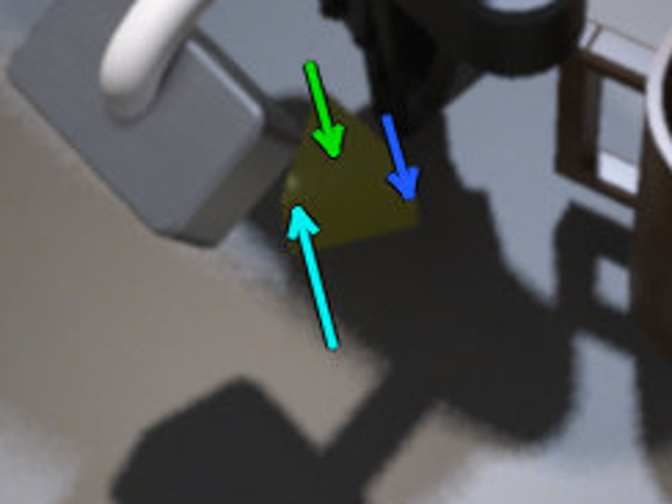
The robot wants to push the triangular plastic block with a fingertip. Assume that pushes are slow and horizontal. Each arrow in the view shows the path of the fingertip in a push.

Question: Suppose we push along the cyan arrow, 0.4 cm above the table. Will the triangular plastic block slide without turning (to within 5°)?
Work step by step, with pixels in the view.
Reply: The push goes from [332, 344] to [297, 211].
In the view, it goes mostly up.
The center of mass is at [342, 179]. Projected to the push's height, it's at [345, 200].
The push's line passes left of the center of mass.
Pushing up, left of the center of mass, turns it clockwise.
Answer: No.
